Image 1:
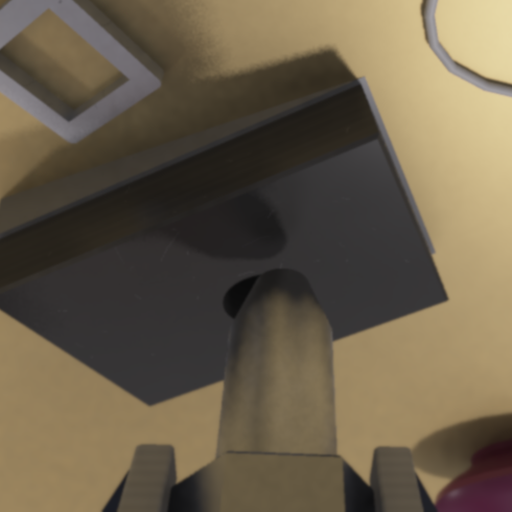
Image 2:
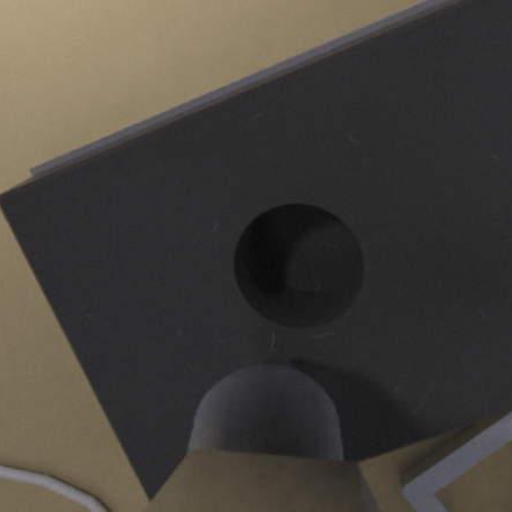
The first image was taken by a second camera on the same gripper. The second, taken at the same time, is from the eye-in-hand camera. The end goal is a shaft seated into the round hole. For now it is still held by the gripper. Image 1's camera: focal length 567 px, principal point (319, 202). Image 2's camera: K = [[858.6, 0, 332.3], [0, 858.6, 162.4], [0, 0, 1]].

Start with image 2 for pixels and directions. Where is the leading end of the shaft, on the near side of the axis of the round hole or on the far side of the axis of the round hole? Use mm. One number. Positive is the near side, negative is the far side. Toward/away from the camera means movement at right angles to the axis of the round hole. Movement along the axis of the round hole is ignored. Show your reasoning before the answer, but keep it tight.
Image 2: tip at (268, 391), round hole at (298, 267)
Image 1: tip at (282, 285), round hole at (265, 300)
Let g be the gap along the axis, d the offset away from image 2's camera, and s the offset to the right in image 2
s ≈ 1.8 mm
In image 2 it looks 20.1 mm out along the axis: 0.35 g + 0.94 d - 0.02 s = 20.1
In image 1 it looks -2.9 mm out along the axis: 0.81 g - 0.56 d - 0.19 s = -2.9
Solving: g = 9.3 mm, d = 18.0 mm
Final answer: -18.0
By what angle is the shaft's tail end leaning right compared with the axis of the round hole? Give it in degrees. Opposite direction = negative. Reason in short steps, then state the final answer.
Tip at (268, 391)
20 mm back along its center line: (265, 461)
If it were straight, that would be at (245, 460)
The difference has a component of 18.7 px right
At about 7.31 px/mm, that's 18.7 / 7.31 = 2.6 mm
Its tail end leans asin(2.6 / 20) = 7° that way, so its tip points left
Final answer: 7
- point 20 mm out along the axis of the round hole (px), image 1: (272, 370)
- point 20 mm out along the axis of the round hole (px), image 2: (281, 313)
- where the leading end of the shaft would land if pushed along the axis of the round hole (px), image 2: (276, 365)
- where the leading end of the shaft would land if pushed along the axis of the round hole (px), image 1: (278, 253)
